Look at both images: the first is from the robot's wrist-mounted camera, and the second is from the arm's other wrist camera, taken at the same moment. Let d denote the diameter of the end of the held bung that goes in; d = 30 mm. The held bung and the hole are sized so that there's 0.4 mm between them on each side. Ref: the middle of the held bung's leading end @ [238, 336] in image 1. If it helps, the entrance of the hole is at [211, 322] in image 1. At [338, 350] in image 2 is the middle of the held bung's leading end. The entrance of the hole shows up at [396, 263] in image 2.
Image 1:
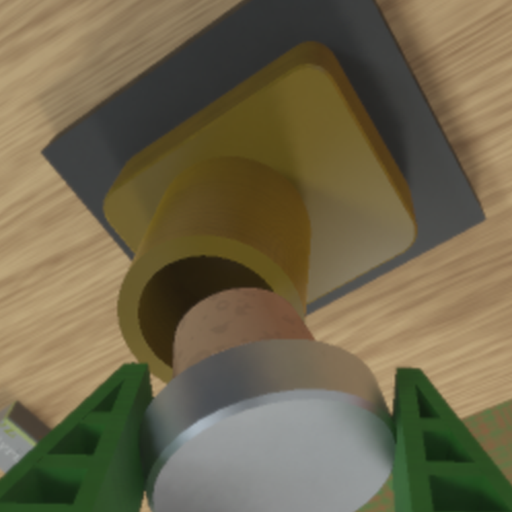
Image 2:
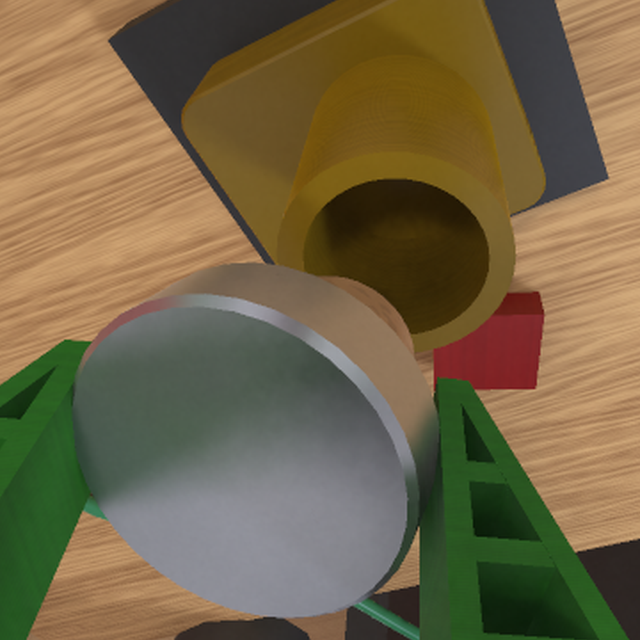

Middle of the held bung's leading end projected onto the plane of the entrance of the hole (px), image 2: [347, 290]
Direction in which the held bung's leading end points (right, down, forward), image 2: [0.25, -0.39, 0.89]
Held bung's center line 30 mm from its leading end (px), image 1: [273, 462]
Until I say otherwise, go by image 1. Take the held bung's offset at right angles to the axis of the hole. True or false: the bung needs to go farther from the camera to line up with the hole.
True
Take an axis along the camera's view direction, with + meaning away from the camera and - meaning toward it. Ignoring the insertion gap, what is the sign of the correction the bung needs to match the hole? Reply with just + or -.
+
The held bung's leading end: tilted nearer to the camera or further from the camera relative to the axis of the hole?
Nearer
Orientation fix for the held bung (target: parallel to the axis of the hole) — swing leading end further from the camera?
Yes
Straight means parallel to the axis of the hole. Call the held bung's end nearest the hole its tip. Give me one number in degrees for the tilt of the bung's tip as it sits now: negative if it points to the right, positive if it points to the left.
+19.0°
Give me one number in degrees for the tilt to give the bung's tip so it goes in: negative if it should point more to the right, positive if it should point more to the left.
-19.0°
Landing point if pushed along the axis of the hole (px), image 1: [246, 295]
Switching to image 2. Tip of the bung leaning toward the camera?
No
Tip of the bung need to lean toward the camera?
Yes
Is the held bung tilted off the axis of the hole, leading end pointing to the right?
Yes
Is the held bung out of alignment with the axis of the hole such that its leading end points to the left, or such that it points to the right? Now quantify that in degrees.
Right, 15.9 deg
